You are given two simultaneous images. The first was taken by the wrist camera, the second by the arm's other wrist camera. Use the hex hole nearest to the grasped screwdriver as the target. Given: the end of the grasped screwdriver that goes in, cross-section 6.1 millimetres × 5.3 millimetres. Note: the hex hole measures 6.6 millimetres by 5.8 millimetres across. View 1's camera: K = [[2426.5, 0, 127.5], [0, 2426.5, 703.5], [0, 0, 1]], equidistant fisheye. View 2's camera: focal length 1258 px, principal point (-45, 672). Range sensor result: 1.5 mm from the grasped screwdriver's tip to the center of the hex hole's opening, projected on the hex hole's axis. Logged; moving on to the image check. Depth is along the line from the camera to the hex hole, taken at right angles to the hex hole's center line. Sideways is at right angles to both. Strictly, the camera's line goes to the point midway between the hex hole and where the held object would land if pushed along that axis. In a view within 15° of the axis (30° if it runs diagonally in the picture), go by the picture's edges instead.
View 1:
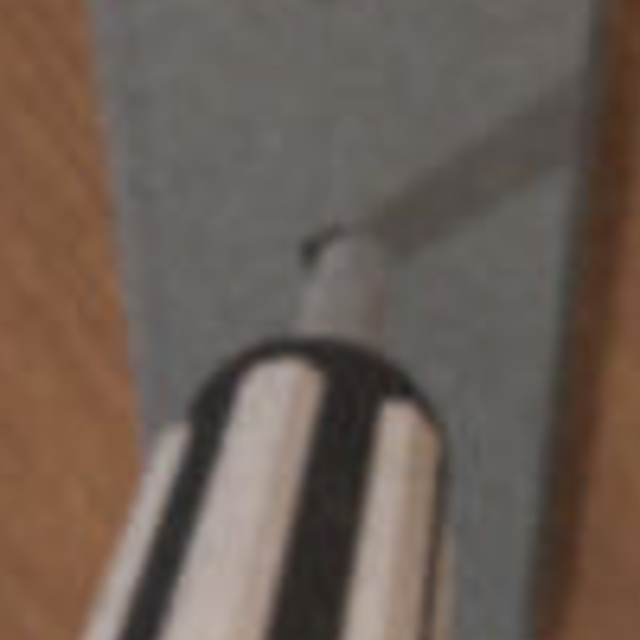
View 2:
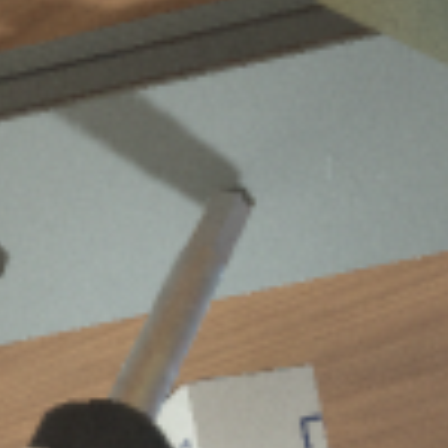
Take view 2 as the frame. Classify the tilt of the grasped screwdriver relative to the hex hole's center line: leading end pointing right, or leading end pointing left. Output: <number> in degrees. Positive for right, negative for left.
32.3

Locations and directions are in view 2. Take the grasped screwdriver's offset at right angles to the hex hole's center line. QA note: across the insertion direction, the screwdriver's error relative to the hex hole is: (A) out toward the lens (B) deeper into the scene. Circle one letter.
A

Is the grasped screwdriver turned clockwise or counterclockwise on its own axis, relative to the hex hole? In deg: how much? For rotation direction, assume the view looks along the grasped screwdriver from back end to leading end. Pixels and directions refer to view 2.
Counterclockwise, 1.1°

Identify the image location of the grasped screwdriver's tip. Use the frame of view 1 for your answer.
(356, 265)

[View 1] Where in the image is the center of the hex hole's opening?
(338, 254)

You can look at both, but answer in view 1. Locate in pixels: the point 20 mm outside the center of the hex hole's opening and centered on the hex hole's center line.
(350, 461)

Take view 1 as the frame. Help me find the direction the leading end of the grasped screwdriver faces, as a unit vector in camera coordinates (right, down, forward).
[0.16, -0.48, 0.86]

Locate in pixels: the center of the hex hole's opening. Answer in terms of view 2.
(229, 208)

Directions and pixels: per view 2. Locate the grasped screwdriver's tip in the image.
(228, 206)

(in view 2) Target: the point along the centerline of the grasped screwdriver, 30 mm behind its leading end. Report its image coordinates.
(140, 390)

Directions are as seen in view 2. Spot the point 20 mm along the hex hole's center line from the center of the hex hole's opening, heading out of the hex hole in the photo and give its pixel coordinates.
(267, 309)

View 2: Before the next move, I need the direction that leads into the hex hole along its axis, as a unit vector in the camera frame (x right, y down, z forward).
[-0.09, -0.80, 0.59]

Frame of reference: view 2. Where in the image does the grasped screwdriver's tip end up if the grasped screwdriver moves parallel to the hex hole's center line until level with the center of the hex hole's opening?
(225, 199)

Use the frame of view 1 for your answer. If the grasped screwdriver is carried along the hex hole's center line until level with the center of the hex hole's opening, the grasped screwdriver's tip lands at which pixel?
(355, 250)

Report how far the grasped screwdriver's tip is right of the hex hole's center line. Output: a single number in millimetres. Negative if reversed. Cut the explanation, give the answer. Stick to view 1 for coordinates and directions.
1.4

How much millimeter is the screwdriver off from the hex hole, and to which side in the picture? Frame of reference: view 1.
1.4 mm to the right
